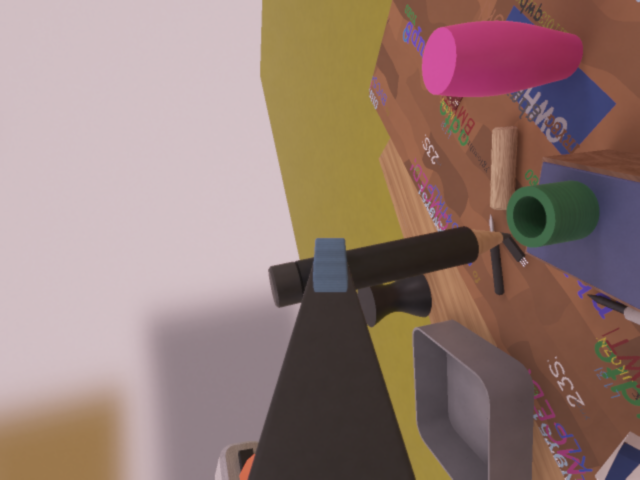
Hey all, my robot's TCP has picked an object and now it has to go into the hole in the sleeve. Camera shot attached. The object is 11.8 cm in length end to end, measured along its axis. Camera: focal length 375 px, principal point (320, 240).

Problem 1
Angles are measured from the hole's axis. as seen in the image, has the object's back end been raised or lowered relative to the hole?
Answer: it's been lowered.

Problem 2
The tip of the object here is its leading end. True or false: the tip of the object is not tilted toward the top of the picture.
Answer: False

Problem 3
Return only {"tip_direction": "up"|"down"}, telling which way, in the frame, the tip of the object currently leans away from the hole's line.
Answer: {"tip_direction": "up"}

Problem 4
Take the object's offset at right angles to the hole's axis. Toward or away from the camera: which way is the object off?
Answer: Toward the camera

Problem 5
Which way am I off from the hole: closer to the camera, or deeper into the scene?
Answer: Closer to the camera.

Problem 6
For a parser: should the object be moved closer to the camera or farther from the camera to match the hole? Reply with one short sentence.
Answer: It should be moved farther from the camera.

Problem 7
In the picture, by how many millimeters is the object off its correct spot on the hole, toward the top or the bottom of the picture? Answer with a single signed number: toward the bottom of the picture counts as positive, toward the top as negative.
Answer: +7.5 mm

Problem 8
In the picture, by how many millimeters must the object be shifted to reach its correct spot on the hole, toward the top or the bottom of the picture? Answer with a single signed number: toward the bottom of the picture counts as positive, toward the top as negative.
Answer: -7.5 mm

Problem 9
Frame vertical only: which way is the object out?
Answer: Toward the bottom
